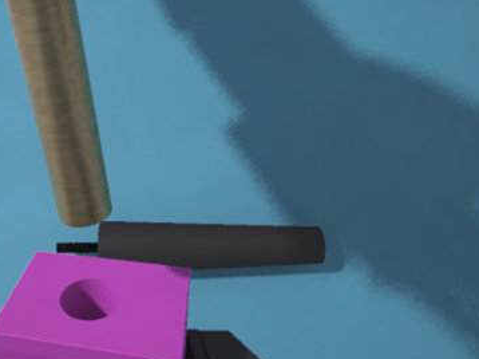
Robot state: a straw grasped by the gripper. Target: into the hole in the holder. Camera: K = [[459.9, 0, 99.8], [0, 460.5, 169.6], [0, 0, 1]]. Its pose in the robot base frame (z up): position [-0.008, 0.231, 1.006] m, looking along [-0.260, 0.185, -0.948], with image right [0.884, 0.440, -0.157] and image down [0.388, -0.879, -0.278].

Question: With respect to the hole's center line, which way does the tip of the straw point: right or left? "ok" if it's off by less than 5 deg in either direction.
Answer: Right

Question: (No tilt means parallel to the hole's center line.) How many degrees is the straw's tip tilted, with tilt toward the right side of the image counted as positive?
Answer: 7°

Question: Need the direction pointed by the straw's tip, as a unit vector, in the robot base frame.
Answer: [0.36, -0.62, -0.70]

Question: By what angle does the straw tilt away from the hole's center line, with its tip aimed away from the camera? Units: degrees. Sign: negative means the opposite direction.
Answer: +1

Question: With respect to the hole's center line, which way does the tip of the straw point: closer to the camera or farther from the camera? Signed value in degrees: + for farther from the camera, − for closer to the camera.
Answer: +1

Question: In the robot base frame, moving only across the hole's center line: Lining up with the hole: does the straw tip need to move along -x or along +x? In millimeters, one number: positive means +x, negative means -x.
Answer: -0.7

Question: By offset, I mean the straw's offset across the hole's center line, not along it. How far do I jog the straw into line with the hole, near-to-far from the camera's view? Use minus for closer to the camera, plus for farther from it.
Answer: +1.4 mm

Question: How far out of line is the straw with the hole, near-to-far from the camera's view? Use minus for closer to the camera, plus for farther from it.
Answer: -1.4 mm

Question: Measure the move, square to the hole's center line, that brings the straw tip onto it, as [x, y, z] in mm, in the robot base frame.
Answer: [-0.7, 0.7, -1.0]
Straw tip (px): (85, 211)
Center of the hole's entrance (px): (90, 298)
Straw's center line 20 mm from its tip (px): (50, 42)
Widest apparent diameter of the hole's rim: 61 px
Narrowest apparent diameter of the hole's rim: 41 px
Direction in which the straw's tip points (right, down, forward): [0.16, 0.88, 0.45]
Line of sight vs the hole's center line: 49 deg
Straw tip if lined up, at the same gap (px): (84, 205)
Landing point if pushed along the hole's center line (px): (90, 306)
